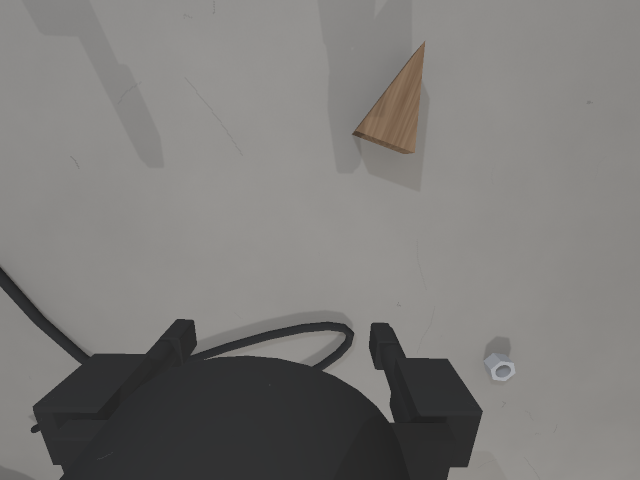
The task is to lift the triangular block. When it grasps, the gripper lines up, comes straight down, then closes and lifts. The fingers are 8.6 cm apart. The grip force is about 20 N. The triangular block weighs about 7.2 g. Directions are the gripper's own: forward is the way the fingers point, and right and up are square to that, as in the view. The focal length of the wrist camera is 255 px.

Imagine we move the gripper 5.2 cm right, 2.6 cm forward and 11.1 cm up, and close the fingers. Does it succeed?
No
